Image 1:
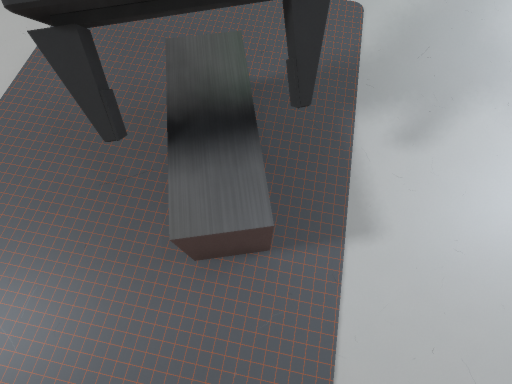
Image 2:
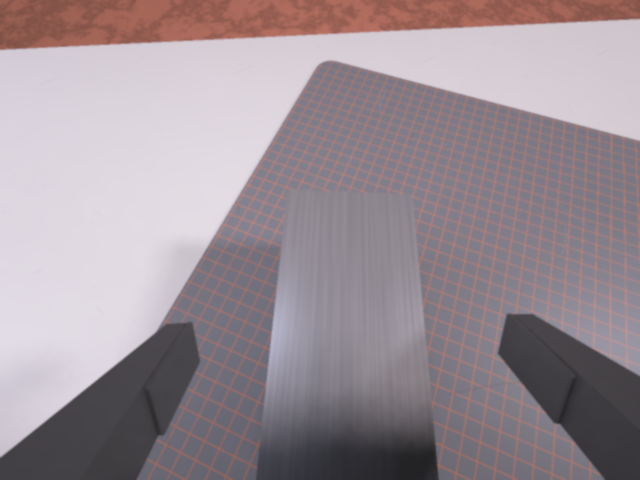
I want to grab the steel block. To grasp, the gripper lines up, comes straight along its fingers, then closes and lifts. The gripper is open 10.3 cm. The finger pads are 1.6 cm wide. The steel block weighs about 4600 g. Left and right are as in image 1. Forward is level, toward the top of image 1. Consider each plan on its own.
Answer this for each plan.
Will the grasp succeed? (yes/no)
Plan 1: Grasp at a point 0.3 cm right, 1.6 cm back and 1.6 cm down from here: no
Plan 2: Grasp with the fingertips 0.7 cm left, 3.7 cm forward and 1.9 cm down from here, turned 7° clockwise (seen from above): no
